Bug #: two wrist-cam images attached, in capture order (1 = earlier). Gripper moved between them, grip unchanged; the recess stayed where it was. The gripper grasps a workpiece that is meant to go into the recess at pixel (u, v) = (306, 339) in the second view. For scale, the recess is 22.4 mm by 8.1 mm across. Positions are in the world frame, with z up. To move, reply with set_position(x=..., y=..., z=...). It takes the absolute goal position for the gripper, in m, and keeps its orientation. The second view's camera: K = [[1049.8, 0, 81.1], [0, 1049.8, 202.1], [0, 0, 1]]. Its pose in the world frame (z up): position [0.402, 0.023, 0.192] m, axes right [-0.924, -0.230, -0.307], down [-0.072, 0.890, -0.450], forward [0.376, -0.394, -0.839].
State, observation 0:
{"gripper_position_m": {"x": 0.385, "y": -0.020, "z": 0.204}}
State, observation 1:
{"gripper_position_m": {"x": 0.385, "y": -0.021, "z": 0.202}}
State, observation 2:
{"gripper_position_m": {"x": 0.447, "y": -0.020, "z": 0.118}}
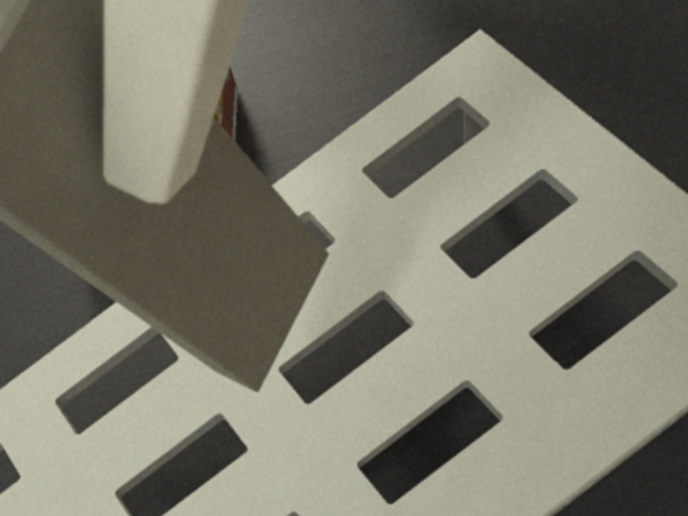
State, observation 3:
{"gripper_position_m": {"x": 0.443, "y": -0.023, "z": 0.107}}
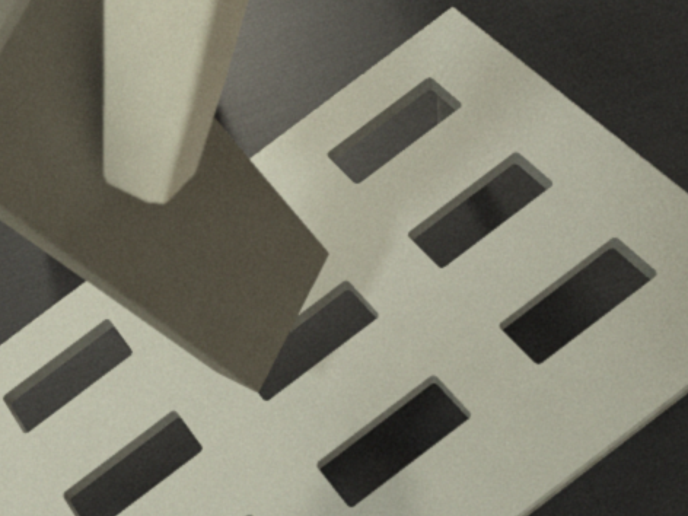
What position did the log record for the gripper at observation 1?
{"x": 0.385, "y": -0.021, "z": 0.202}
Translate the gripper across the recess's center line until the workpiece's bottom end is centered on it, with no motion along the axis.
set_position(x=0.442, y=-0.027, z=0.107)
